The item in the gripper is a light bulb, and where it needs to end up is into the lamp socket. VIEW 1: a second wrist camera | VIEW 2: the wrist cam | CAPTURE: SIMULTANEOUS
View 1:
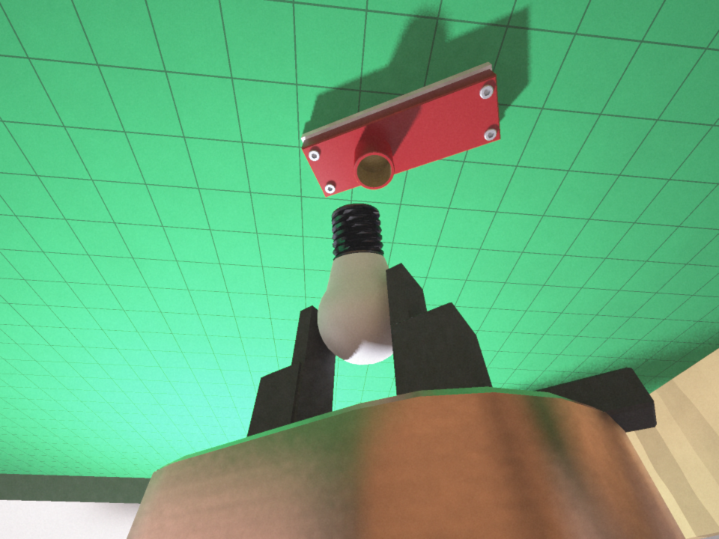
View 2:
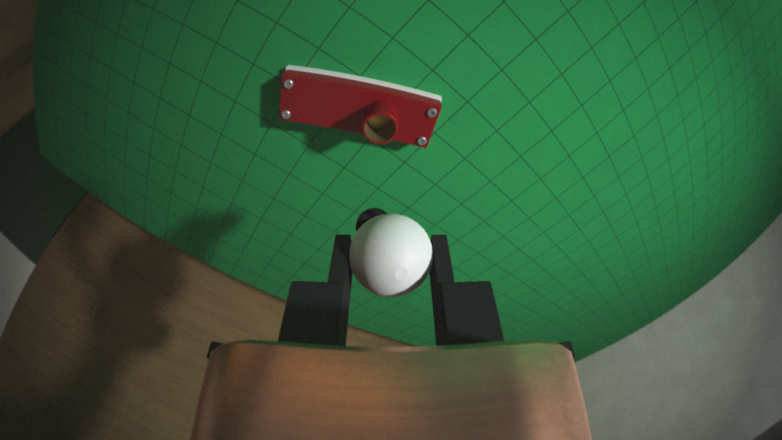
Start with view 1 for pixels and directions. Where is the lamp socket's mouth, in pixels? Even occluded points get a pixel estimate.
[374, 171]

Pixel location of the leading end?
[355, 214]

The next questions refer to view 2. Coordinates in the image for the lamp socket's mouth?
[380, 128]

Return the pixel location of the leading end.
[373, 225]

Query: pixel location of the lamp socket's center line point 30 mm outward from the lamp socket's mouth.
[378, 155]

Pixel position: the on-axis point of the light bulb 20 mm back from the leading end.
[382, 240]

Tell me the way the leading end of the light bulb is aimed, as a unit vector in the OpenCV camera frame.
[-0.22, -0.27, 0.94]

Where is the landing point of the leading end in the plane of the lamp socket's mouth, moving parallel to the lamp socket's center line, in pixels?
[378, 153]

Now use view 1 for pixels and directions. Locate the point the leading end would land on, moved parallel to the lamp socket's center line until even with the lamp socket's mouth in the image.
[357, 142]

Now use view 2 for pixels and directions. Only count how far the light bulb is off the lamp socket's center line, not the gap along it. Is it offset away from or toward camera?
Away

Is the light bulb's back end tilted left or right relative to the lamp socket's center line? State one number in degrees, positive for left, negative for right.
-10

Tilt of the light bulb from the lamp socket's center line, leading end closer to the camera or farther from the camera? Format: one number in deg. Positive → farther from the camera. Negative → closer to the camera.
29

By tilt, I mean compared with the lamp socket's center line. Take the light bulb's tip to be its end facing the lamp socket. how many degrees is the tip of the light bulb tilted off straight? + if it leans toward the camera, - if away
-29°

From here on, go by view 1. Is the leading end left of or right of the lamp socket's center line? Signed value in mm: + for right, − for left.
-8.0

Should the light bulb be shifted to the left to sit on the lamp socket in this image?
No

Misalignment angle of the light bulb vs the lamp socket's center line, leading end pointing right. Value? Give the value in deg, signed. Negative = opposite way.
-3

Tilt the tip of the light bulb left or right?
Right

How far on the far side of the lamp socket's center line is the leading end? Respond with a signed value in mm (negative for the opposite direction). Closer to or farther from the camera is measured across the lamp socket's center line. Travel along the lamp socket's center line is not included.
-15.3

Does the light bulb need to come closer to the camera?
No.
